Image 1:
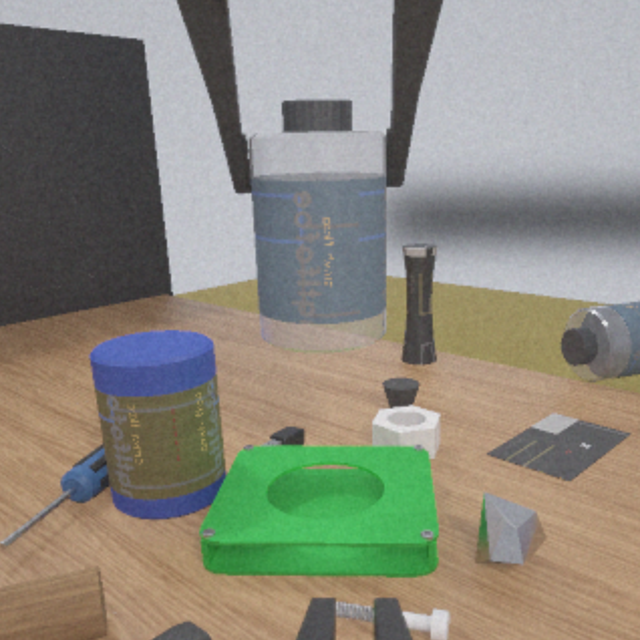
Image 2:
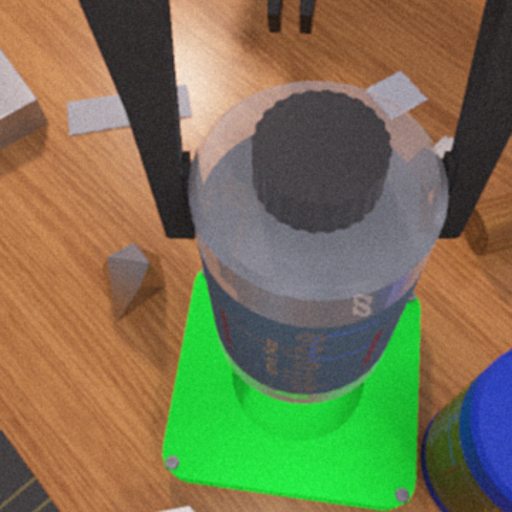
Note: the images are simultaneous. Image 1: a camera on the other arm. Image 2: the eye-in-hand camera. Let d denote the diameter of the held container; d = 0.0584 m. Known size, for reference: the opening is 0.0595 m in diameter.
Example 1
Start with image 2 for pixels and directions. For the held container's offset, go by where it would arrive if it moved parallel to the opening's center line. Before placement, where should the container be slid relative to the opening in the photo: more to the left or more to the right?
It should be slid more to the right.
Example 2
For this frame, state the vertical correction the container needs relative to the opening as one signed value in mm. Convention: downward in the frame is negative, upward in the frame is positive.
+2.8 mm
